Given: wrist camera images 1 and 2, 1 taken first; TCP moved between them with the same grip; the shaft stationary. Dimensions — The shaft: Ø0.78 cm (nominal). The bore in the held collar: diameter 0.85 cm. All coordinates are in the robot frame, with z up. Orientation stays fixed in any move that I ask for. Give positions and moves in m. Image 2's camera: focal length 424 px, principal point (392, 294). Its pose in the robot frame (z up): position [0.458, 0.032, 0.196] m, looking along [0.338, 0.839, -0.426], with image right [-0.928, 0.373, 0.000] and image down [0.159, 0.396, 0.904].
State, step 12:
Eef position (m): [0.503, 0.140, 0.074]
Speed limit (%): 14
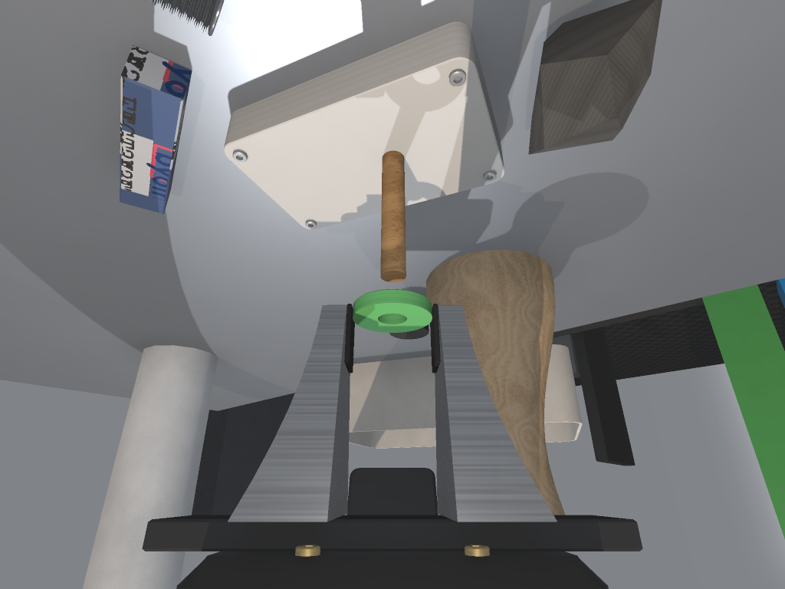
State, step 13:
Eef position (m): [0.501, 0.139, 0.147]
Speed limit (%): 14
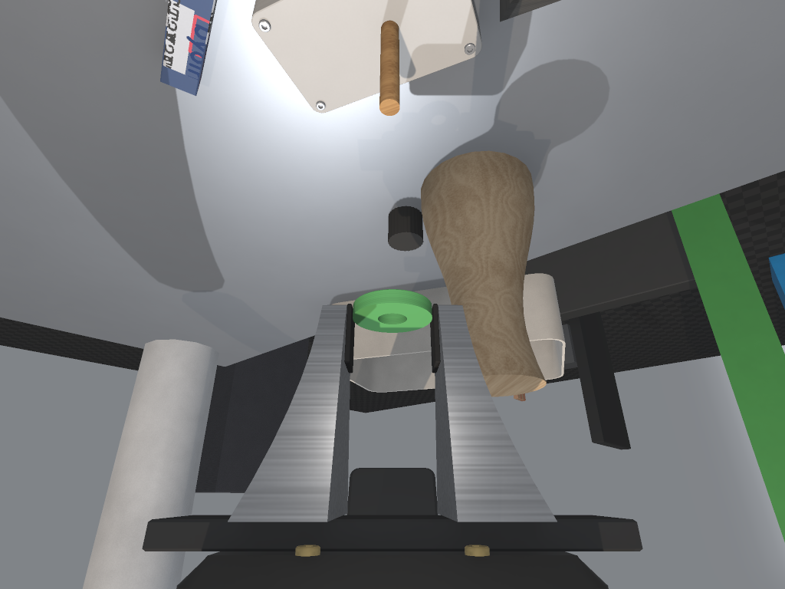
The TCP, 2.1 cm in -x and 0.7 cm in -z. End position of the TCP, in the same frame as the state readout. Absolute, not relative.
[0.480, 0.139, 0.140]
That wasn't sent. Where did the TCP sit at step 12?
[0.503, 0.140, 0.074]
